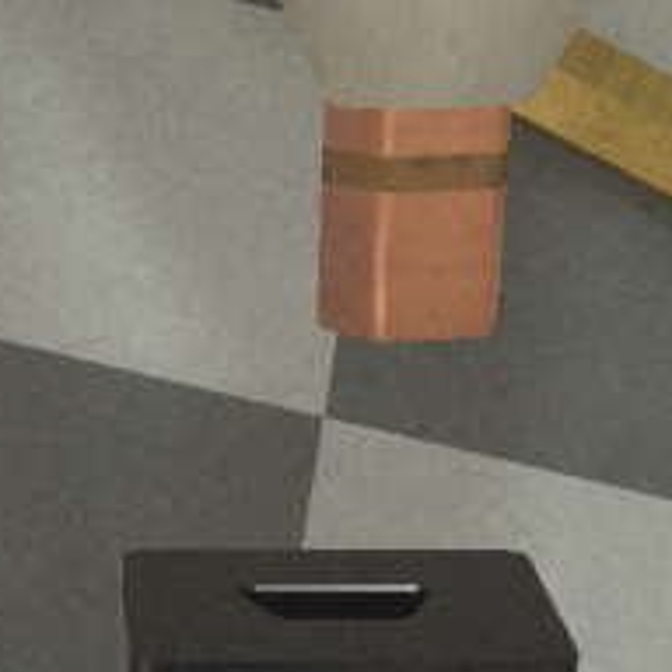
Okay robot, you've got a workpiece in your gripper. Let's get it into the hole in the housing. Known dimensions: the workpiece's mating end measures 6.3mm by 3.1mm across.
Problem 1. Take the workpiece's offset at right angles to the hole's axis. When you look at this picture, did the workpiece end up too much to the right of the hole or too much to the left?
right
